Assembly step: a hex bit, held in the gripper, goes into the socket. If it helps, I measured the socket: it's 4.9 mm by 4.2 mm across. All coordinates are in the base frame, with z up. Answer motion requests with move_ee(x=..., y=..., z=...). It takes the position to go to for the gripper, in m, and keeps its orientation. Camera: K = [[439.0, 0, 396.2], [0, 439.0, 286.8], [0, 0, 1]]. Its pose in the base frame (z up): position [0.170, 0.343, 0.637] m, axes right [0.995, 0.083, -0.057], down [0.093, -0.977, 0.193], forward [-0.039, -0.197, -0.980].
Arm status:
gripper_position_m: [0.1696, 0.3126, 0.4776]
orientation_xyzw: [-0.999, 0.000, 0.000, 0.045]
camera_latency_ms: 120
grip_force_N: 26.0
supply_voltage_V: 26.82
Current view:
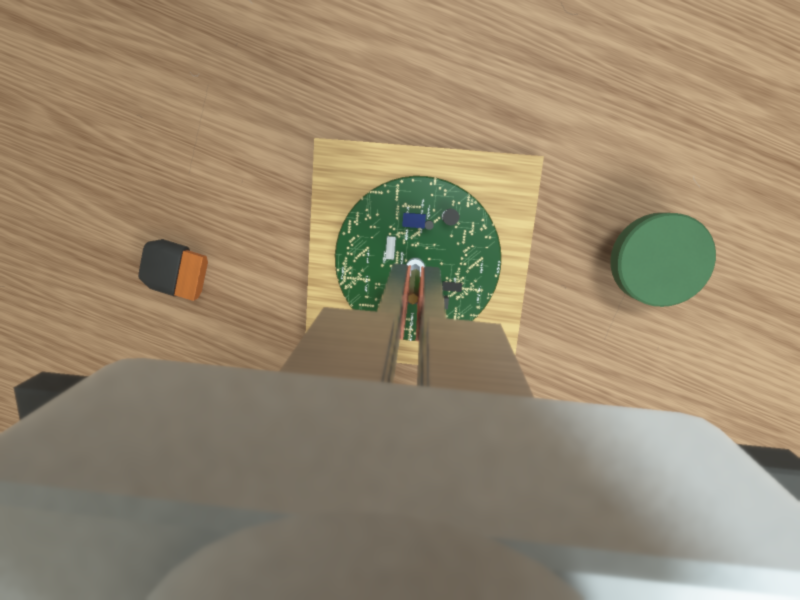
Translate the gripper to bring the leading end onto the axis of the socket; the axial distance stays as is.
move_ee(x=0.1693, y=0.3131, z=0.4776)
